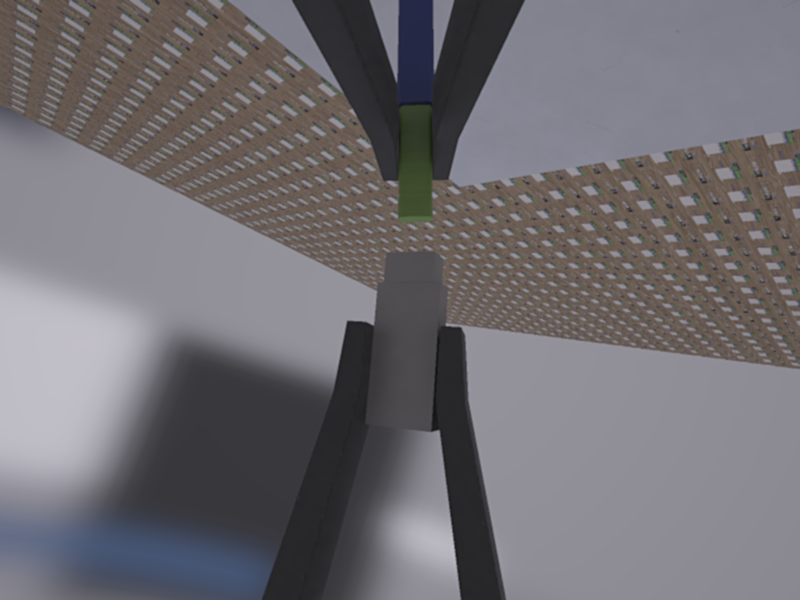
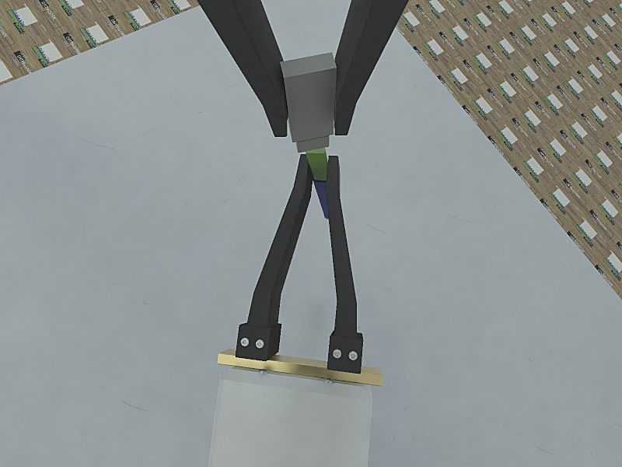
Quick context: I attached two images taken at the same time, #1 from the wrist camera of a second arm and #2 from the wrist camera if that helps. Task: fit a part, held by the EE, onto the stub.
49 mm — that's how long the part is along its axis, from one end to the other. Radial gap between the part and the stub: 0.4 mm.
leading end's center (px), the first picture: [415, 255]
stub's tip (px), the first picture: [415, 219]
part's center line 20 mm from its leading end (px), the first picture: [410, 323]
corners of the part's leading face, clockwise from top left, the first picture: [385, 252], [435, 250], [444, 258], [396, 259]
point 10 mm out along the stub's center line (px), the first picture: [415, 249]
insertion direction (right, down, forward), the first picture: [0.01, -0.95, 0.30]
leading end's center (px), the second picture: [311, 142]
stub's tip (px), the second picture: [315, 149]
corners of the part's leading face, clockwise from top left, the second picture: [294, 138], [325, 132], [329, 147], [297, 153]
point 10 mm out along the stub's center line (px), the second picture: [313, 141]
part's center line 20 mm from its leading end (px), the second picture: [310, 116]
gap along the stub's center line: 13.0 mm
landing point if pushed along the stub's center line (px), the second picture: [314, 154]
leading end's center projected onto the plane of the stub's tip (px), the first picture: [415, 215]
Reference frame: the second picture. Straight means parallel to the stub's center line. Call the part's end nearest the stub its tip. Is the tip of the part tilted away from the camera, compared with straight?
No
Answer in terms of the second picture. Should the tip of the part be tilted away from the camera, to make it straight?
Yes
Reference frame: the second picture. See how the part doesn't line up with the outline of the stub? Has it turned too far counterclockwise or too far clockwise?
counterclockwise
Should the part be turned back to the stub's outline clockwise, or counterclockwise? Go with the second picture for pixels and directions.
clockwise
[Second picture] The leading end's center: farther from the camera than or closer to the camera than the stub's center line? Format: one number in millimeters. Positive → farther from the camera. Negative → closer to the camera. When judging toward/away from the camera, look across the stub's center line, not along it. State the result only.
-2.2
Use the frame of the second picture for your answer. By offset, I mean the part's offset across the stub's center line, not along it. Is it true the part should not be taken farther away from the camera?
No
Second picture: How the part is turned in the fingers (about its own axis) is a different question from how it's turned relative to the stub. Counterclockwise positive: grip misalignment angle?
+12°
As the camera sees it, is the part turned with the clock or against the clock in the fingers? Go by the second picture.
against
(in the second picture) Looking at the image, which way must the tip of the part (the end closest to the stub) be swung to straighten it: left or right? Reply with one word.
right
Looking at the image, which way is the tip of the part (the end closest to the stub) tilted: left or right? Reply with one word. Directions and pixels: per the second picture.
left
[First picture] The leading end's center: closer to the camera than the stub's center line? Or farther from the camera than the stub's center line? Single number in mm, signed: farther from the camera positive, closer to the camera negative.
-2.4
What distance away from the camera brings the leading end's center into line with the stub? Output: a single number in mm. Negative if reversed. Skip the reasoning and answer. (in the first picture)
2.4
